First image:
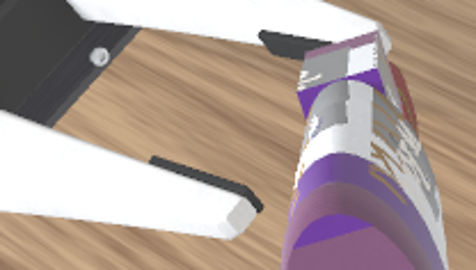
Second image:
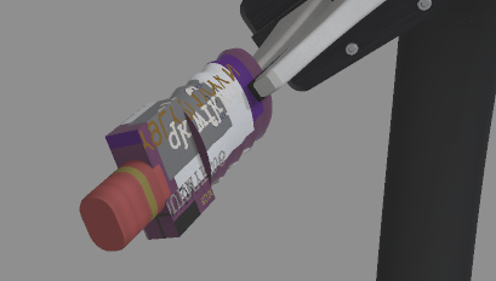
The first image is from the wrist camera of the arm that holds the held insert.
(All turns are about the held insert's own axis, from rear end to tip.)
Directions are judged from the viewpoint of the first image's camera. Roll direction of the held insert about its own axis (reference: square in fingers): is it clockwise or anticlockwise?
anticlockwise
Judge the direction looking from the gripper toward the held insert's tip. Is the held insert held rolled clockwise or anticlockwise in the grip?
anticlockwise
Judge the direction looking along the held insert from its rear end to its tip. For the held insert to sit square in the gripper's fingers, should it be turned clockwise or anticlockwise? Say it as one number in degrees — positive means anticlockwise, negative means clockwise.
-19
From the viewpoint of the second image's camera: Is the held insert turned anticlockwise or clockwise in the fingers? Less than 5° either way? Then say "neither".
clockwise
